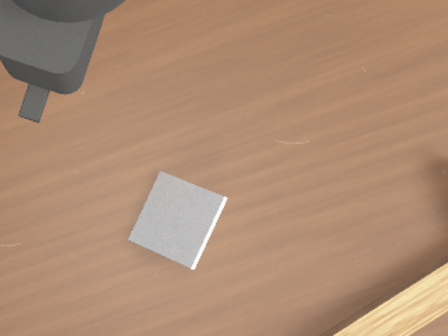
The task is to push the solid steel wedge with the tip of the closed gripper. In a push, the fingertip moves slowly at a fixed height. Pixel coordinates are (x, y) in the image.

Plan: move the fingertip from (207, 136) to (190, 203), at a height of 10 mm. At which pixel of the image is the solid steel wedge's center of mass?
(184, 223)

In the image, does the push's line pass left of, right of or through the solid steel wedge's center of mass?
Through it

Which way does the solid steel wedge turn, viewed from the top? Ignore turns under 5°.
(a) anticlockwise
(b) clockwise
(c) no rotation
c
